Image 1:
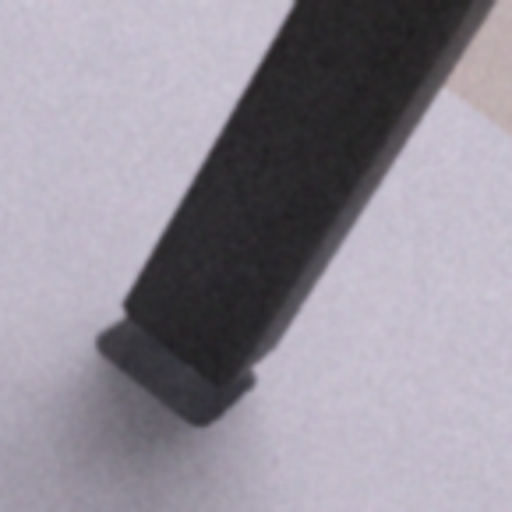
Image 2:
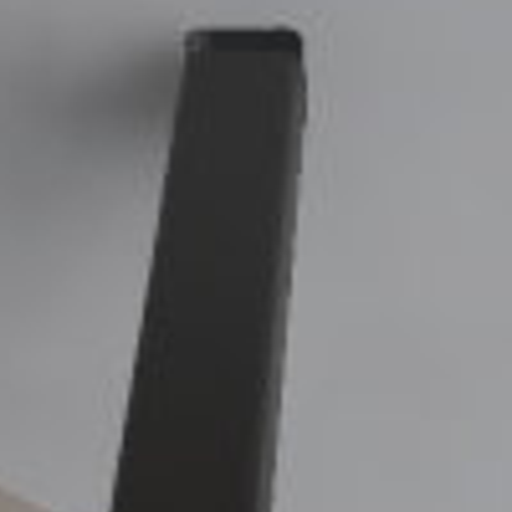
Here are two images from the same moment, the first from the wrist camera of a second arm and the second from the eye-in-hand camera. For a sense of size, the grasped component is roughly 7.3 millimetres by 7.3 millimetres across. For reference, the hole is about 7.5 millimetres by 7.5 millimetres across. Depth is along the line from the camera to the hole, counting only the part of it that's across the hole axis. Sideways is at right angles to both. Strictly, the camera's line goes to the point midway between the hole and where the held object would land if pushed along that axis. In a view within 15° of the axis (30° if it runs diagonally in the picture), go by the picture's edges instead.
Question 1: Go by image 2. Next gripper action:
It's lined up and straight, so slide it straight in.
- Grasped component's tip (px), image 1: (198, 327)
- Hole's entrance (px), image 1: (177, 361)
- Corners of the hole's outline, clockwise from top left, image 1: (90, 343), (154, 293), (261, 377), (201, 431)
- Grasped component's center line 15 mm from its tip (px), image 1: (340, 94)
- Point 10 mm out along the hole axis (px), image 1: (267, 213)
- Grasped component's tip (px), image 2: (244, 100)
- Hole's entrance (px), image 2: (244, 82)
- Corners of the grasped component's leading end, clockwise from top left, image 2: (182, 49), (299, 48), (304, 150), (190, 151)
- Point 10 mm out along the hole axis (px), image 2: (234, 162)
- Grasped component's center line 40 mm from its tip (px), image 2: (197, 483)
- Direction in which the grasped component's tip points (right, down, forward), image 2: [-0.01, -0.60, 0.80]
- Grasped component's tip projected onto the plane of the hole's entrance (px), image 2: (246, 82)
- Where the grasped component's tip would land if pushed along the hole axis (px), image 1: (178, 360)
